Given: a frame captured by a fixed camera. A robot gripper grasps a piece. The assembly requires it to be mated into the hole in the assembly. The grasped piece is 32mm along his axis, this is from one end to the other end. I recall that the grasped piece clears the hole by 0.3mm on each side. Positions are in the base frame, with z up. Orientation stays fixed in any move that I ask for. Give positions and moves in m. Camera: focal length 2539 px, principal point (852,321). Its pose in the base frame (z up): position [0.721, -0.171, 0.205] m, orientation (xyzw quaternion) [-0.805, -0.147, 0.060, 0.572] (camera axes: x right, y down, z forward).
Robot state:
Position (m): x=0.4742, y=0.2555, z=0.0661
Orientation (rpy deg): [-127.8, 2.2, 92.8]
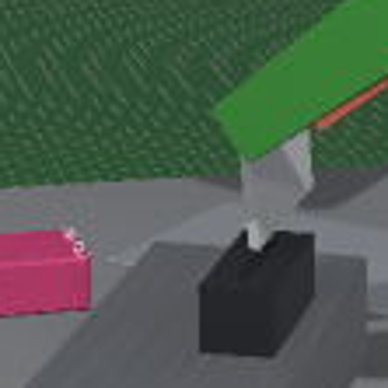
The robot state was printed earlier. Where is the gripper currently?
x=0.4742, y=0.2555, z=0.0661

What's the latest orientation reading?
[-127.8, 2.2, 92.8]

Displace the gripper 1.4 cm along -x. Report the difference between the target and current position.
x=-0.0140, y=0.0000, z=0.0000
